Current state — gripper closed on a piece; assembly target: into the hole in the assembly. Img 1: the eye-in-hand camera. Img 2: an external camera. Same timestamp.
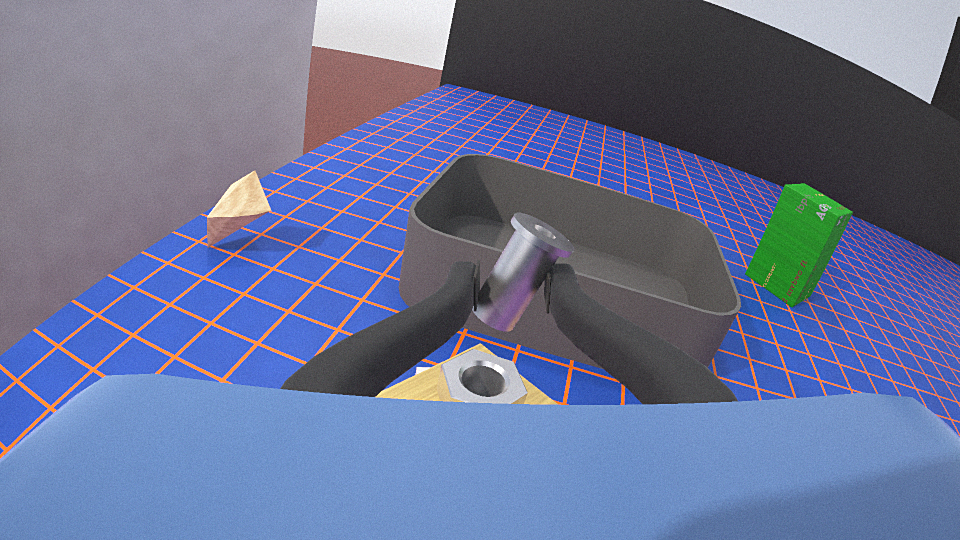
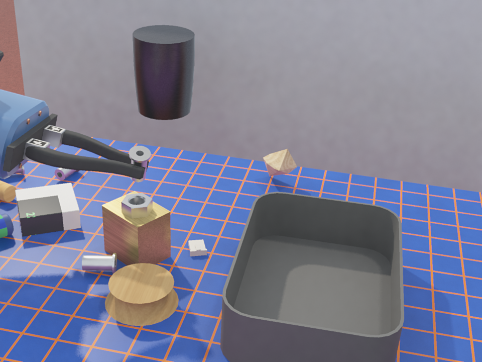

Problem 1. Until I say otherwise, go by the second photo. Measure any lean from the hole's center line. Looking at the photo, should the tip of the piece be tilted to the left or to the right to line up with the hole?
To the right.

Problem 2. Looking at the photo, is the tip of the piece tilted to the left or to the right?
To the left.

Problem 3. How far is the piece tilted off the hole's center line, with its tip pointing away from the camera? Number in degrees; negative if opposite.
+18

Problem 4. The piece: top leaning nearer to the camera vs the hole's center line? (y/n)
yes

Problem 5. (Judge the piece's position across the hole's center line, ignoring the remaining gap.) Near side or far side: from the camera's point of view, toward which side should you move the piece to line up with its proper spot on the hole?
Near side

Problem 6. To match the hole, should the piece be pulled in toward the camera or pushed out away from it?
Pulled in

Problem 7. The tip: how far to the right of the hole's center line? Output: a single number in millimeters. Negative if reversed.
+1

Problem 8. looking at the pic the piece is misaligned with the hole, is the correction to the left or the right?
to the left

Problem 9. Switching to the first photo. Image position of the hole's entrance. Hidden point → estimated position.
(484, 378)

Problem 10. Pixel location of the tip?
(492, 315)

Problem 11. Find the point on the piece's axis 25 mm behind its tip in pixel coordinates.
(535, 246)

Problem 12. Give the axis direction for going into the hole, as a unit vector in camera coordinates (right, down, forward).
[-0.20, 0.84, 0.51]

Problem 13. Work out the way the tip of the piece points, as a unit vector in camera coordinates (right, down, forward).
[-0.47, 0.81, 0.36]

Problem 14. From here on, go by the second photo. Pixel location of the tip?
(137, 176)

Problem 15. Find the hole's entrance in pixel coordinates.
(136, 200)

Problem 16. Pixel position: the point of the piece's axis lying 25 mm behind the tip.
(139, 157)

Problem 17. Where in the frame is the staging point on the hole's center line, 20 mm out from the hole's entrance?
(136, 181)

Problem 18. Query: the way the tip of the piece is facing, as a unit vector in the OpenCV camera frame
[-0.17, 0.68, 0.71]

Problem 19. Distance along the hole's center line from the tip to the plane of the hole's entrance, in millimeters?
24 mm

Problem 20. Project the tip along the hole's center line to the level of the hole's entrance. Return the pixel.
(138, 199)

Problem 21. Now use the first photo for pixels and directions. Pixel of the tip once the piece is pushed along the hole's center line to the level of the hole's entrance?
(477, 374)
